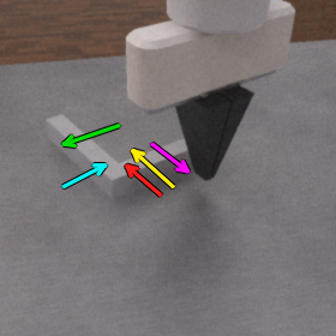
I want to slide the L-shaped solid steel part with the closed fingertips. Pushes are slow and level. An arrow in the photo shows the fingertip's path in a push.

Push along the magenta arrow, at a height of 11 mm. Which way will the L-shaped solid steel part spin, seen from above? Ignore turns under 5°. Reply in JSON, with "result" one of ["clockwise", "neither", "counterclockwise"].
{"result": "clockwise"}
